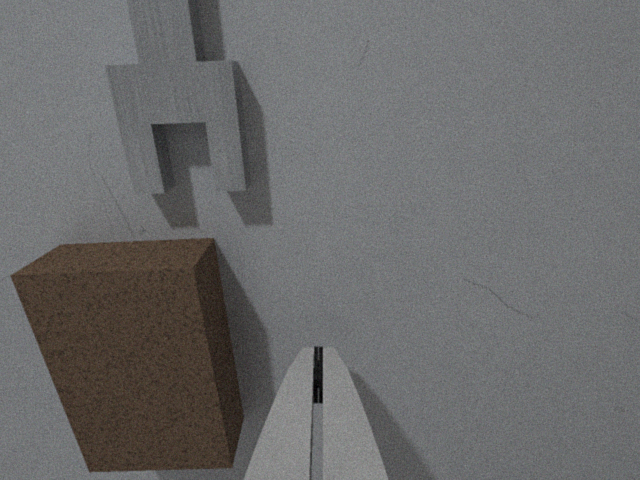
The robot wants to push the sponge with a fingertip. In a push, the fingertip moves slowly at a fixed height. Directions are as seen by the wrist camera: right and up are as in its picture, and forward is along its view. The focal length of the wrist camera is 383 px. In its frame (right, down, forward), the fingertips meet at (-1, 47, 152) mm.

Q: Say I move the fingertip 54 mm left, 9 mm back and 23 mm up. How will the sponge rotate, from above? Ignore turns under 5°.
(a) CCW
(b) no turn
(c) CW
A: a

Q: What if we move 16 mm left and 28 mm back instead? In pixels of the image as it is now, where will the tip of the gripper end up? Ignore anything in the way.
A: (268, 383)

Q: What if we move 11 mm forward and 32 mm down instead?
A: (318, 426)
